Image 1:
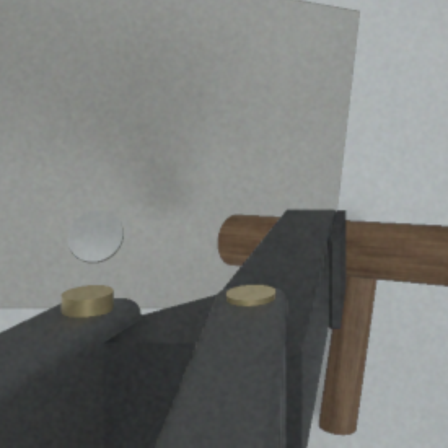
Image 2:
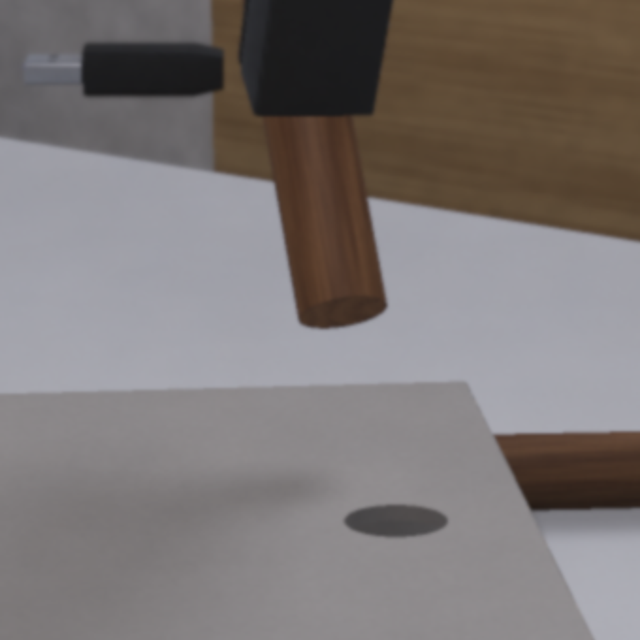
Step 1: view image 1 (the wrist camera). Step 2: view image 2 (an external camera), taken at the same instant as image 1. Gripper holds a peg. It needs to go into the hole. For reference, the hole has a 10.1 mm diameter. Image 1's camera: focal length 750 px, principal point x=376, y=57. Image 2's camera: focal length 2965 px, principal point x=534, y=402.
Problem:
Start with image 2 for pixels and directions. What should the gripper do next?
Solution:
Swing the peg's rear end 10° to the right and 34° toward the viewer, pivoting on its leading end. Shift the peg 5.3 mm to the right and 22.3 mm toward the viewer. Then push it straight in.
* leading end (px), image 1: x=234, y=239
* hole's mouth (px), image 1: x=96, y=236
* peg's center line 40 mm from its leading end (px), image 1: x=427, y=254
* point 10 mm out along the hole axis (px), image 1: x=101, y=247
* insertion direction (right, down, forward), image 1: [-0.43, 0.03, 0.90]
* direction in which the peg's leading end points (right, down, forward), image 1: [-0.87, 0.06, 0.49]
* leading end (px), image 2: x=342, y=312
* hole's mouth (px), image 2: x=396, y=520
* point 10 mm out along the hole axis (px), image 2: x=396, y=421
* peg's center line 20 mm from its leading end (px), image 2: x=310, y=134
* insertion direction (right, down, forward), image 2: [-0.02, 0.96, 0.27]
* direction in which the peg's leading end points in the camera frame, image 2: [0.19, 0.94, -0.29]
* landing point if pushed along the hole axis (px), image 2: x=343, y=453
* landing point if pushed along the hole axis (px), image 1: x=215, y=225
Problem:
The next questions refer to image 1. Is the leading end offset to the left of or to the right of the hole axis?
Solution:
right
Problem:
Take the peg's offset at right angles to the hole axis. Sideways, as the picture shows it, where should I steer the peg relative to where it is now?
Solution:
Further left
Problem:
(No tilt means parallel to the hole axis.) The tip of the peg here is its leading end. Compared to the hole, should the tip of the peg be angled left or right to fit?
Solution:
Right.
